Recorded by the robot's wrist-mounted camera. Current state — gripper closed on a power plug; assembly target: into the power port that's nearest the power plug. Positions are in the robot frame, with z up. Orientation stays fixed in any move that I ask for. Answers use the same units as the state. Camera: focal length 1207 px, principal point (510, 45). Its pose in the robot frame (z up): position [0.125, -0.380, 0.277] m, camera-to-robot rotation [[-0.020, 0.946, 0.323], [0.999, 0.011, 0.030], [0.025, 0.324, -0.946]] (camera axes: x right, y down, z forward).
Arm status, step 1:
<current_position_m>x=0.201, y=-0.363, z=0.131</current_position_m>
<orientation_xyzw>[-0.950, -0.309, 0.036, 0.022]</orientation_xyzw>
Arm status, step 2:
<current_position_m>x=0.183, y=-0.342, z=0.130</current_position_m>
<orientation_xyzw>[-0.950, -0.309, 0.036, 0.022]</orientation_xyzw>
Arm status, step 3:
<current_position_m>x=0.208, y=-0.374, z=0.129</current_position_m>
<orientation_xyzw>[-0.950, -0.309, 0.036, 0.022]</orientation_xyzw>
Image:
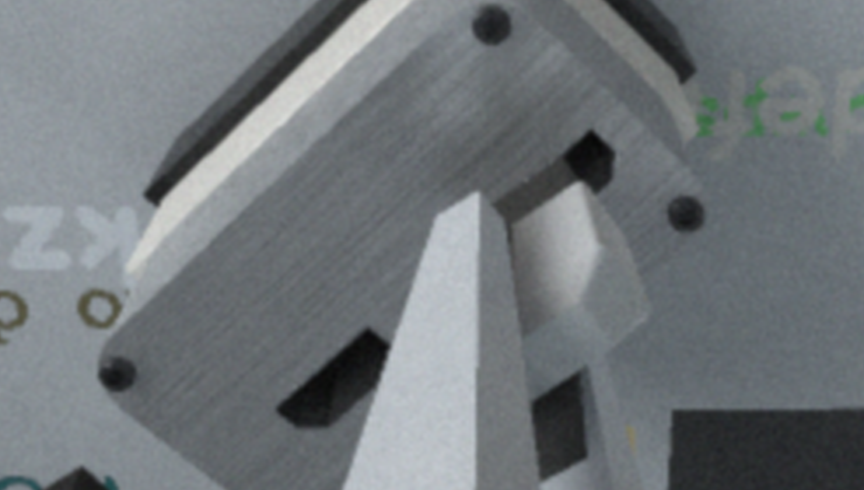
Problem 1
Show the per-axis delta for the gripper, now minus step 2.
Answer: x=0.025, y=-0.032, z=-0.001

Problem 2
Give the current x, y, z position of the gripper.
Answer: x=0.208, y=-0.374, z=0.129
